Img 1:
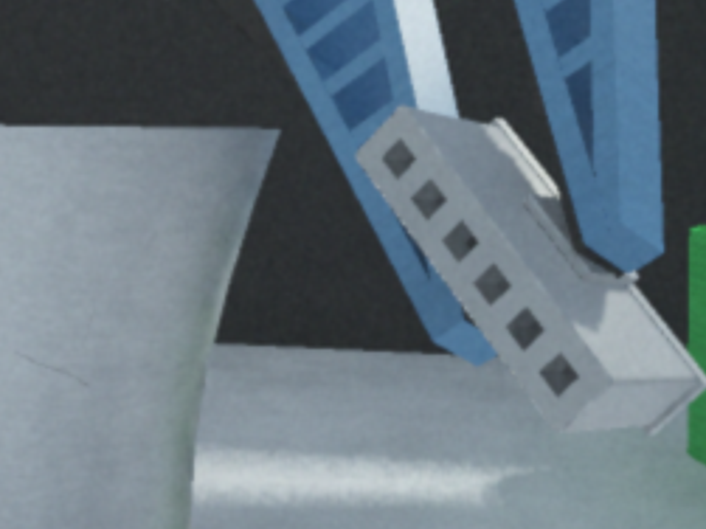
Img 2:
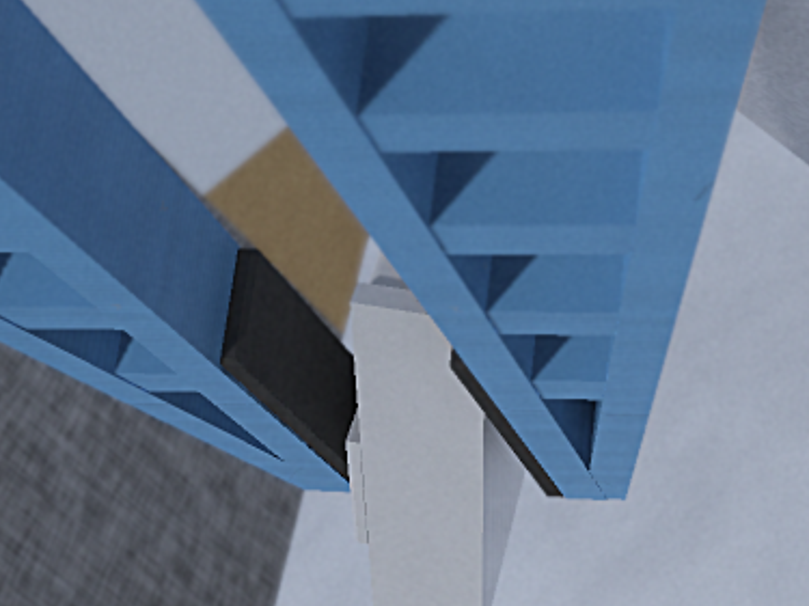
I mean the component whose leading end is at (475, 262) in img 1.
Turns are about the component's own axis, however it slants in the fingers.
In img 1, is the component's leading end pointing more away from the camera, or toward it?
Toward
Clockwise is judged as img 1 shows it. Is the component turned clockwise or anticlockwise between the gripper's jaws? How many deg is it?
Anticlockwise, 12°
